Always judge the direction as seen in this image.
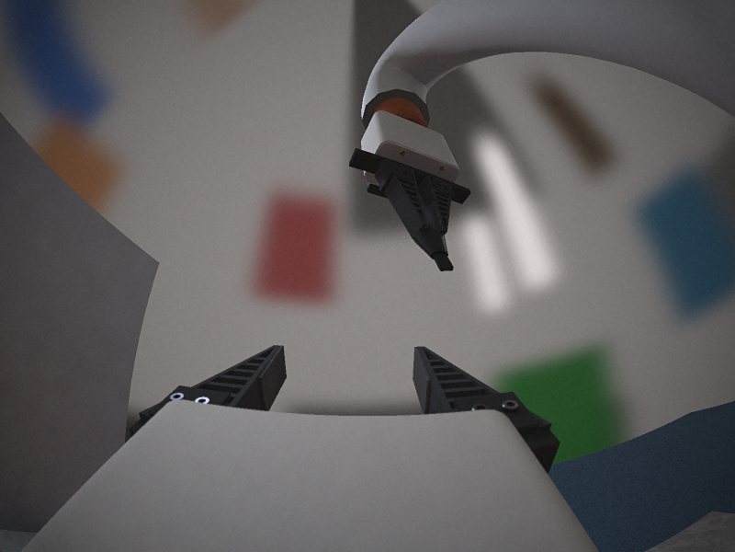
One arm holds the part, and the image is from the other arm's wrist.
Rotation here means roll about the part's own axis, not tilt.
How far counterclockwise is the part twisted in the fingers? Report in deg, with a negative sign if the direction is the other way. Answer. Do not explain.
18
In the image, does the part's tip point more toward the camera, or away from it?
Toward
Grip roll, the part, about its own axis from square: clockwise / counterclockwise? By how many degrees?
Counterclockwise, 18 degrees
